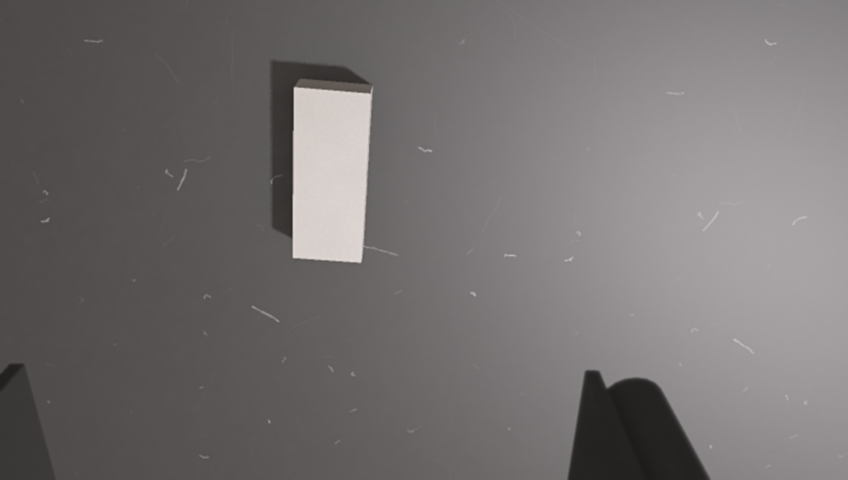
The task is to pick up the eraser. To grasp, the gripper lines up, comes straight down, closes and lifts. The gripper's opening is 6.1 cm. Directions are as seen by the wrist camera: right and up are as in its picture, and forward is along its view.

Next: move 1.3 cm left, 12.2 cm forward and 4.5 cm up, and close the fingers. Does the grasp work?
Yes.

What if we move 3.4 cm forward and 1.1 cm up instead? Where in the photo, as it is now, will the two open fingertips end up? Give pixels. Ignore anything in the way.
(162, 309) and (527, 314)

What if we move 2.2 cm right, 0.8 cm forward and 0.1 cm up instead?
(253, 414) and (728, 419)

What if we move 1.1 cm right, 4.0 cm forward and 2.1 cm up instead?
(237, 253) and (583, 258)
